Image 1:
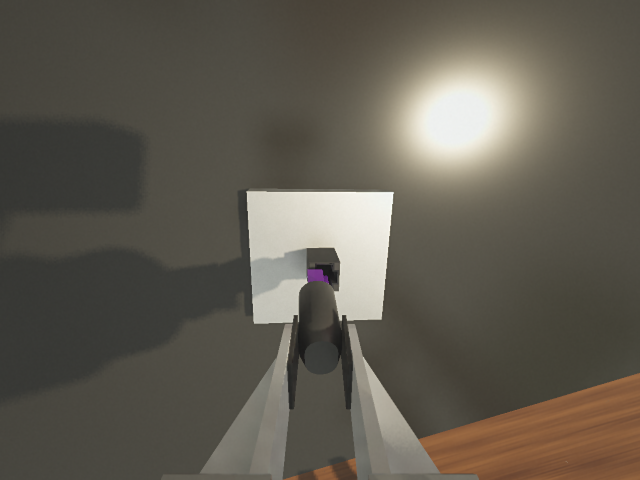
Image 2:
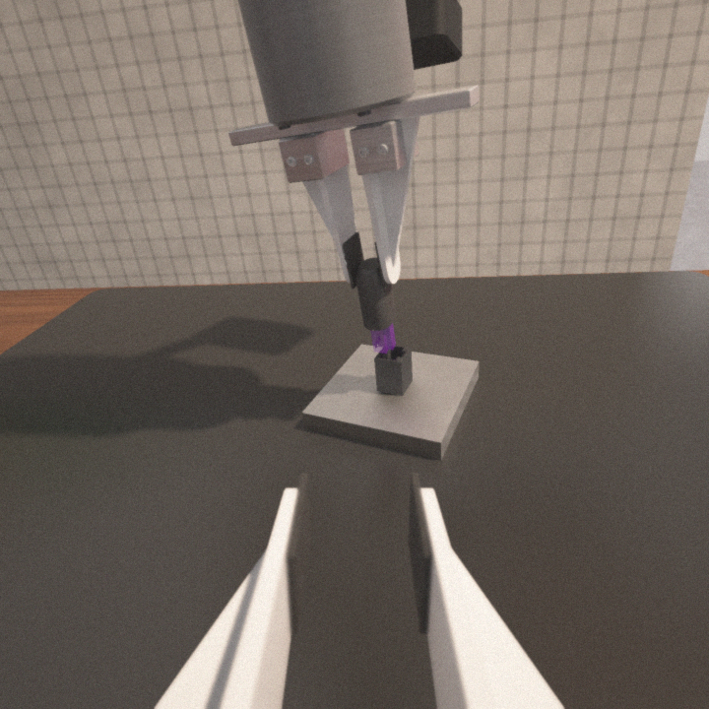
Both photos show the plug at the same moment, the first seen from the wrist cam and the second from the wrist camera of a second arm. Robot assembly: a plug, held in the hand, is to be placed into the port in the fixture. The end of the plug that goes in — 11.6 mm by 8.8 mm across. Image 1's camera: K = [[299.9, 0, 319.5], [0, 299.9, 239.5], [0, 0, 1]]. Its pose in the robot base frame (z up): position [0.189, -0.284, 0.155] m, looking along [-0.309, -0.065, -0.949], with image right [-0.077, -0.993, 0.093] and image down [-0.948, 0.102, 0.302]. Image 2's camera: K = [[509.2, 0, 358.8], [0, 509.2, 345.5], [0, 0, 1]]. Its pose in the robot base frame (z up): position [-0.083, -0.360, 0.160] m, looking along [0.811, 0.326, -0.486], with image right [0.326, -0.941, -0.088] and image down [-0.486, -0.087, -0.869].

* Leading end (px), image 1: [315, 280]
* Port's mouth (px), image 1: [324, 277]
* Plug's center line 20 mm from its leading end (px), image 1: [317, 307]
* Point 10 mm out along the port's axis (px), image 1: [326, 287]
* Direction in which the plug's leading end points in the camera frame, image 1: [-0.06, -0.39, 0.92]
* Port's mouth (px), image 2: [392, 352]
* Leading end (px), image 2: [384, 346]
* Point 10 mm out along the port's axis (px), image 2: [391, 335]
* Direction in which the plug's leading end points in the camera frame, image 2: [0.16, 0.82, 0.55]
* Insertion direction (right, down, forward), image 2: [0.09, 0.87, 0.49]
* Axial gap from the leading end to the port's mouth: 3.0 mm
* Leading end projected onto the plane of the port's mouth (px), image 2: [384, 351]
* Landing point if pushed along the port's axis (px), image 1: [314, 277]
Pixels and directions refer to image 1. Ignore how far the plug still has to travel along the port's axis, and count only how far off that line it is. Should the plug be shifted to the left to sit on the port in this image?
No
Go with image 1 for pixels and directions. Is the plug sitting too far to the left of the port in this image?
Yes
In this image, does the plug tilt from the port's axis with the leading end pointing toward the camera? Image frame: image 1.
Yes
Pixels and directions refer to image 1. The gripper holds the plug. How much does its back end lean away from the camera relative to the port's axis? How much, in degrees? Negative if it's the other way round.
5
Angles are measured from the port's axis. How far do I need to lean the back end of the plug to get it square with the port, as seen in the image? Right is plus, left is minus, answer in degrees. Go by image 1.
3°
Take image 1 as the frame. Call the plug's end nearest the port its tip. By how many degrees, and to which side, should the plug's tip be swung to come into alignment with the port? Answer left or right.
3 degrees, left
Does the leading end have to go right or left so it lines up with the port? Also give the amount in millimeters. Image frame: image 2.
4.1 mm right
